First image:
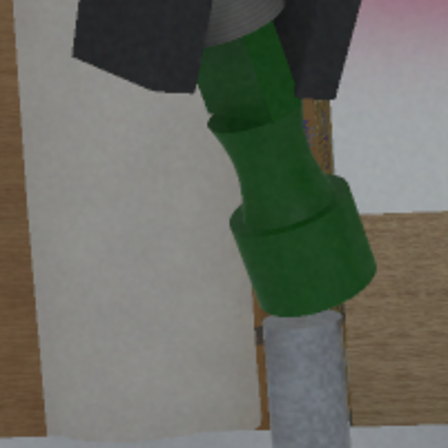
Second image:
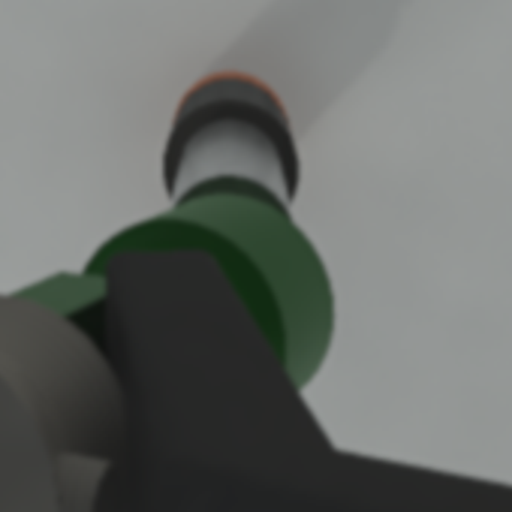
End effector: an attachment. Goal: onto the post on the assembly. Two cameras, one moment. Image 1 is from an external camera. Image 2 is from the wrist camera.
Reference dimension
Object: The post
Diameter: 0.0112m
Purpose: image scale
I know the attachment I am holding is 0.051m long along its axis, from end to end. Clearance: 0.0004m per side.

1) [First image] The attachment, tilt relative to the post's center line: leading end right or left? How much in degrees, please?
Right, 14.1 deg

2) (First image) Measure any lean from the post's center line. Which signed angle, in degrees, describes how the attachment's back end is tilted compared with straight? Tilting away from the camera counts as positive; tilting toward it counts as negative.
-13.0°

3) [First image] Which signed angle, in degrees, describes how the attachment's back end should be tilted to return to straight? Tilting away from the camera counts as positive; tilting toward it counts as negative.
+13.0°

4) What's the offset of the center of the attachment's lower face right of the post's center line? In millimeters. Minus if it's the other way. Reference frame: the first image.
+2.6

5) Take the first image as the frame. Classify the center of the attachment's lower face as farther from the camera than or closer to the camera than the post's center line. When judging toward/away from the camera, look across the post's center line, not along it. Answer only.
Closer

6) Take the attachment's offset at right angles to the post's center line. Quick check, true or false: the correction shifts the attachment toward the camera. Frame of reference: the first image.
False
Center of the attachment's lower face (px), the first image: (318, 285)
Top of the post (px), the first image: (302, 318)
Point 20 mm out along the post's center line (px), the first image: (291, 179)
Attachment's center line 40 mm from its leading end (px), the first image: (225, 28)
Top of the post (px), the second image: (230, 241)
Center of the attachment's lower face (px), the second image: (232, 300)
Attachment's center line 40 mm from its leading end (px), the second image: (10, 435)
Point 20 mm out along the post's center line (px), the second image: (229, 290)
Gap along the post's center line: 5.3 mm
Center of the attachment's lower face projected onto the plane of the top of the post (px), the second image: (232, 287)
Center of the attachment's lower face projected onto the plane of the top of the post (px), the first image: (321, 322)

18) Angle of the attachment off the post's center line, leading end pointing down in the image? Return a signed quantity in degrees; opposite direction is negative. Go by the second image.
-0.4

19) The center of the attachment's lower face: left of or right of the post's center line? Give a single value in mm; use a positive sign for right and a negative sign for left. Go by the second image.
+0.2
